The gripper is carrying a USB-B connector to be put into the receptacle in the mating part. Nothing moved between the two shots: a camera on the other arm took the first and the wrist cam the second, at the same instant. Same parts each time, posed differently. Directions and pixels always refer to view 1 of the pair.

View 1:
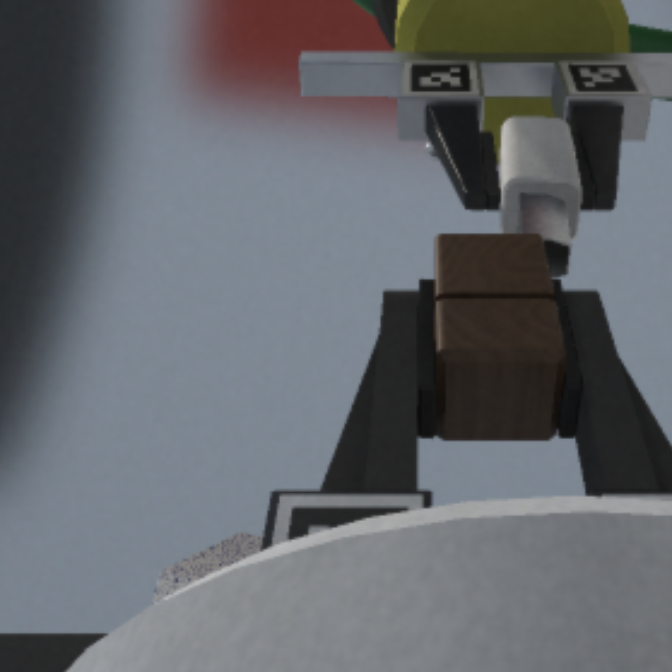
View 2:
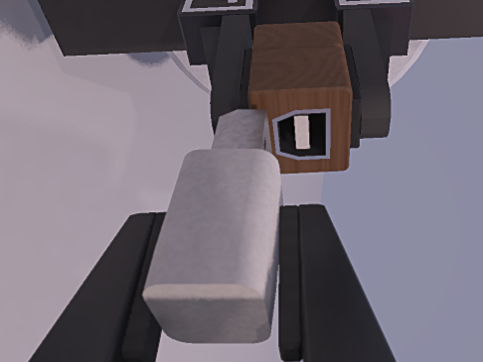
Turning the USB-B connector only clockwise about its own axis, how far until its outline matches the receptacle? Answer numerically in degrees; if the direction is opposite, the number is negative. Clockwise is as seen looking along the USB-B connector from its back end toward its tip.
0

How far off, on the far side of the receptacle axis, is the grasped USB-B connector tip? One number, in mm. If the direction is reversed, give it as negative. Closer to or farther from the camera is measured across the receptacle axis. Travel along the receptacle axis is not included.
-0.7

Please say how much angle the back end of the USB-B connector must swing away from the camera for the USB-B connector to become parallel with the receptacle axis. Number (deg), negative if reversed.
-2

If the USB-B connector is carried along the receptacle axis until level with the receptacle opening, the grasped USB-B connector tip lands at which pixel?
(546, 264)

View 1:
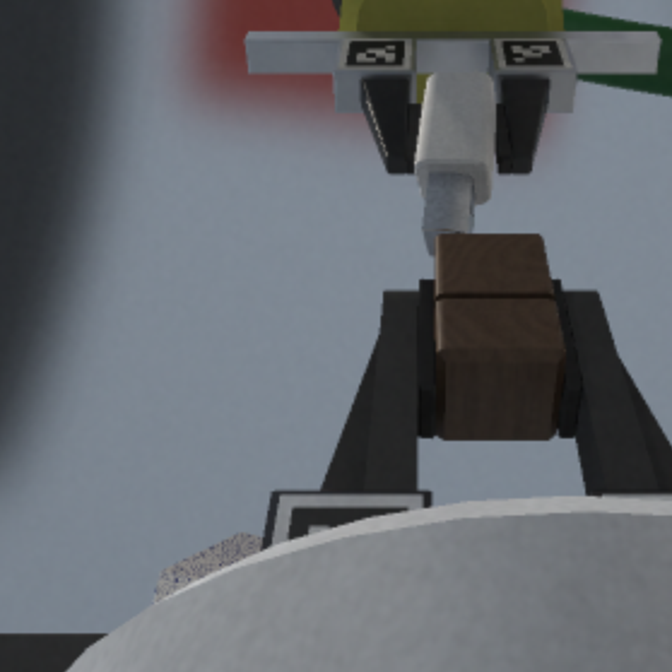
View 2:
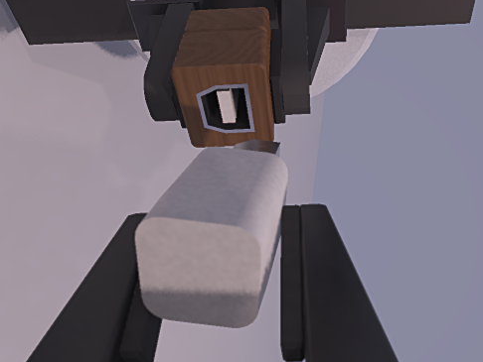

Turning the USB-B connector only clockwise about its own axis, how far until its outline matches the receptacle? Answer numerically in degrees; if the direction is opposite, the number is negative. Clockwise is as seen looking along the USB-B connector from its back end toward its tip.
-7

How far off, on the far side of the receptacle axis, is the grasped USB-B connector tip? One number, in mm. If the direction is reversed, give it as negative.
+2.6

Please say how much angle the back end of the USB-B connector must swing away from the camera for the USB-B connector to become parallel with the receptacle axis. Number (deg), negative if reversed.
+19

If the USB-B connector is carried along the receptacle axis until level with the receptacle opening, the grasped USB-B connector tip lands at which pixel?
(448, 291)

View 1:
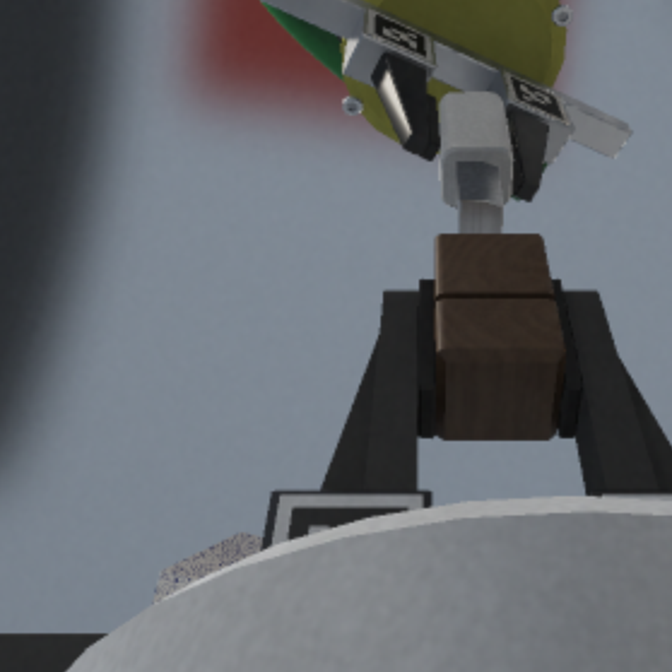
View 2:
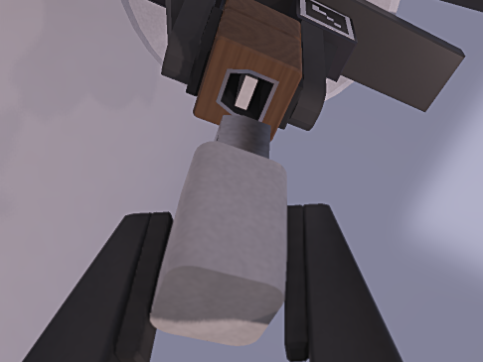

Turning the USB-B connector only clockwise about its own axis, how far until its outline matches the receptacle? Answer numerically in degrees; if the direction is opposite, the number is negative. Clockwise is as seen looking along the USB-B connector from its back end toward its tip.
0

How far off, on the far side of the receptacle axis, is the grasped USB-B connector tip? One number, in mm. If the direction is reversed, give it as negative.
-0.2

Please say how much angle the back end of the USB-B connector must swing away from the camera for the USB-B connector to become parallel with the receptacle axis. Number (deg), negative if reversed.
0

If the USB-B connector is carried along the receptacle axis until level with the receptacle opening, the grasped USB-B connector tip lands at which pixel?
(486, 275)

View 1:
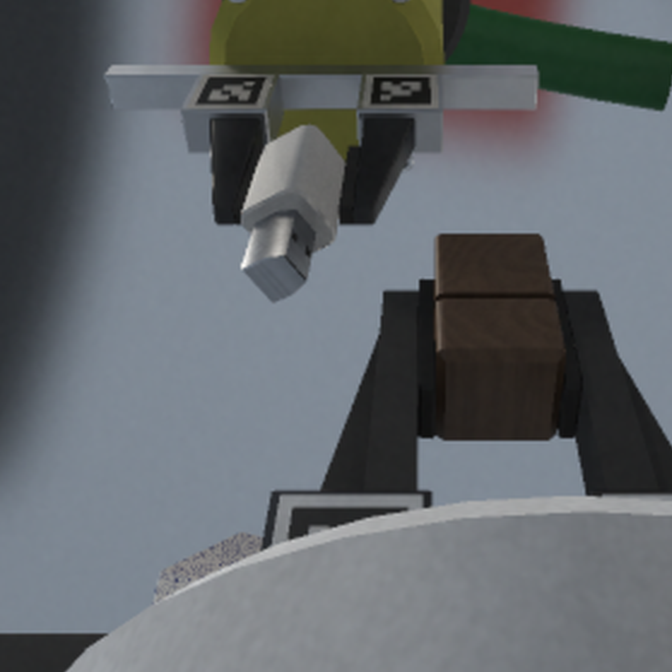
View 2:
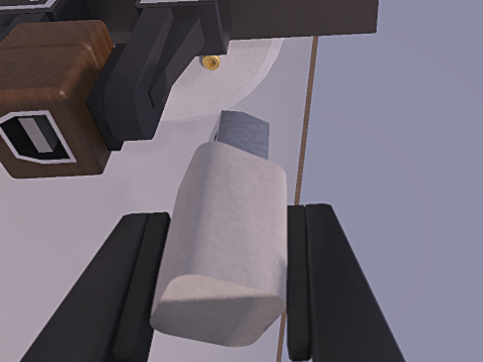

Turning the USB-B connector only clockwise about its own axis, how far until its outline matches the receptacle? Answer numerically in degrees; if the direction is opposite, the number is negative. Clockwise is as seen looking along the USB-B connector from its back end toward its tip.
-31

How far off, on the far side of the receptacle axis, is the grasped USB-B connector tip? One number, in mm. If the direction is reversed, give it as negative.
+3.3

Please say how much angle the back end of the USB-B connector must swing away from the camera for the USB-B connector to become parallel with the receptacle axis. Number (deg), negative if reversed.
0

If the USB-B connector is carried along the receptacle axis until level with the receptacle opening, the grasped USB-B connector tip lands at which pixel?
(276, 279)
